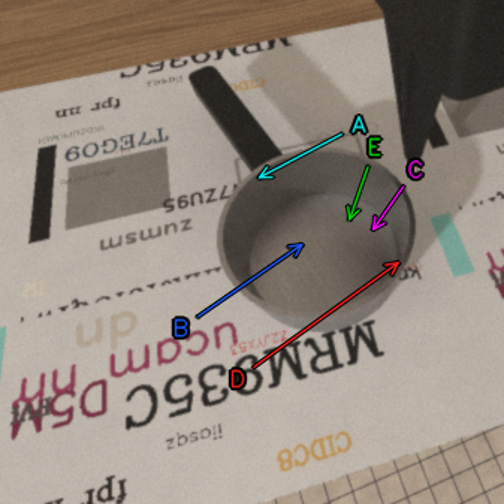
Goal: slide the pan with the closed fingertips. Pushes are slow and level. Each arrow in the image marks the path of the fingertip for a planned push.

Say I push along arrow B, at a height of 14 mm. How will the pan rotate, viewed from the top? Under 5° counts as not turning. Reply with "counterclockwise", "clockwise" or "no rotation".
no rotation
